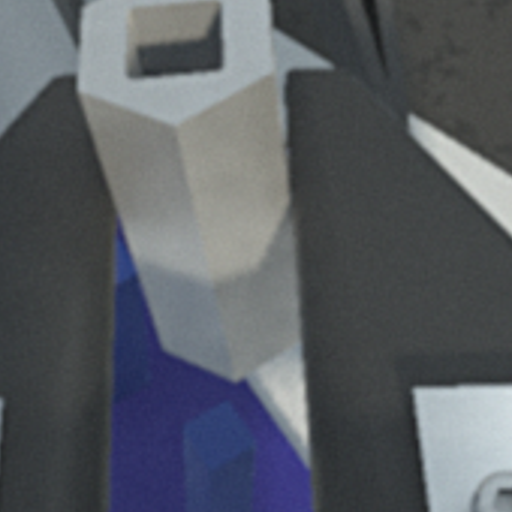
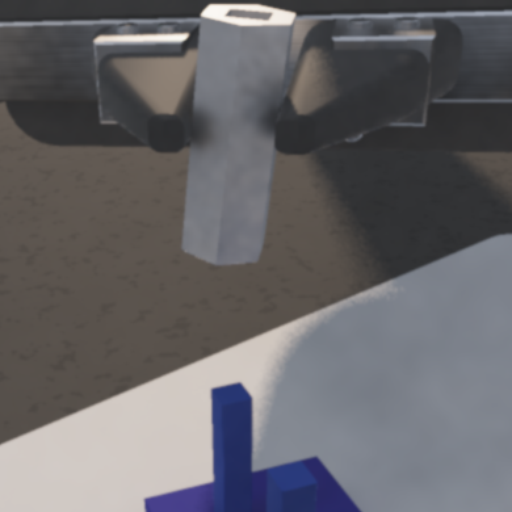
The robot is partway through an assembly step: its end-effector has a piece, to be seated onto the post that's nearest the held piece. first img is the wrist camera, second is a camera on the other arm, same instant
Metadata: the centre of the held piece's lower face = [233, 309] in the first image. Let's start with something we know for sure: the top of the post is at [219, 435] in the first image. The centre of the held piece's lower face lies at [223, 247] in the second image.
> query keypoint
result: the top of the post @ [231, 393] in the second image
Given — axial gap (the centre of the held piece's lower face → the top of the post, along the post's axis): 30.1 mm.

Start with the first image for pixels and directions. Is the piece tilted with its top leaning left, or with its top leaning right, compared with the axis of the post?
left
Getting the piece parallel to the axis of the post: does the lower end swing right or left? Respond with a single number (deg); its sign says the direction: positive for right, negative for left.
-7
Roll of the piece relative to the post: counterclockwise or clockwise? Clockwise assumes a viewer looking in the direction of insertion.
clockwise
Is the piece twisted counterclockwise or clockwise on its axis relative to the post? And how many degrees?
clockwise, 31 deg
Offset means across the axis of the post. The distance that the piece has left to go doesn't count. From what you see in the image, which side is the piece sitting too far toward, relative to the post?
The right
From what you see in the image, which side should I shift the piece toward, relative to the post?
The left
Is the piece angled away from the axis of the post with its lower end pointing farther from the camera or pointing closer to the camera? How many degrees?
0 deg
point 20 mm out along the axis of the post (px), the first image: [219, 356]
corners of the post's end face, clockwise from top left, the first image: [181, 426], [227, 399], [257, 443], [210, 472]
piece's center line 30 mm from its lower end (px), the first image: [190, 112]
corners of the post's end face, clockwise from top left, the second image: [210, 388], [240, 381], [253, 398], [222, 405]
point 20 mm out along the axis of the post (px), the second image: [230, 300]
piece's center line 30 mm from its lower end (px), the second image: [242, 70]
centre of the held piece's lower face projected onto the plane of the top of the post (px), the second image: [225, 392]
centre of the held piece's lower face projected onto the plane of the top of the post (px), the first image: [230, 436]
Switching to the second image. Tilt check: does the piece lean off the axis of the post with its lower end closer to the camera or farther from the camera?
farther
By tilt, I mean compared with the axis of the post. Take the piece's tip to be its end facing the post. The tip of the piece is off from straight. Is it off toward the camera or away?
away
